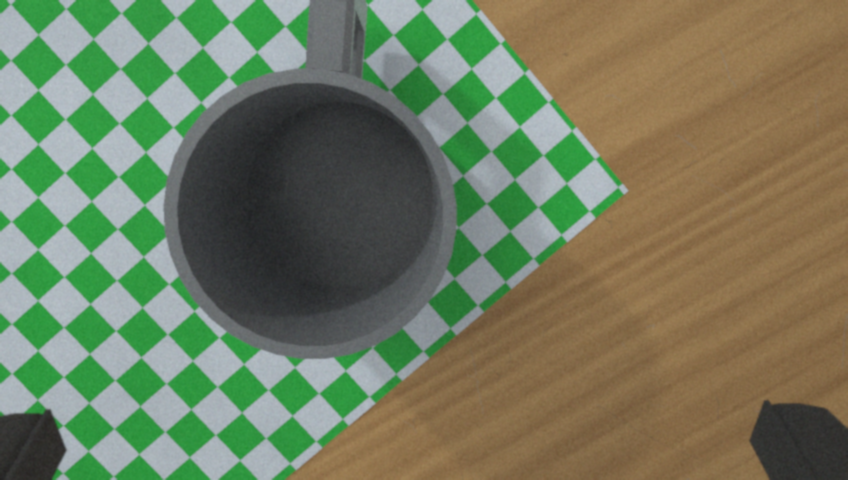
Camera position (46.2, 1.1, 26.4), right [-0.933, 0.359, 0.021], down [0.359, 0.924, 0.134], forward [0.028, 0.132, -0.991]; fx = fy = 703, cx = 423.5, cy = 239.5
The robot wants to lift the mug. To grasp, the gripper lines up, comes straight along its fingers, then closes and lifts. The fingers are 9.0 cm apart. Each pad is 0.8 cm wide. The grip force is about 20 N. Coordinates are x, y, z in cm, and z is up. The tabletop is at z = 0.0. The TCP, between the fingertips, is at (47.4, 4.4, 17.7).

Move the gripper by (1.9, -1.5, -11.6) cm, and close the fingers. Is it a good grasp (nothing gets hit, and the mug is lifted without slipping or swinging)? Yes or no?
Yes

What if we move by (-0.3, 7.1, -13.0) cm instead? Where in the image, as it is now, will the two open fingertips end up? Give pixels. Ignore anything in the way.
(358, 460) and (634, 456)
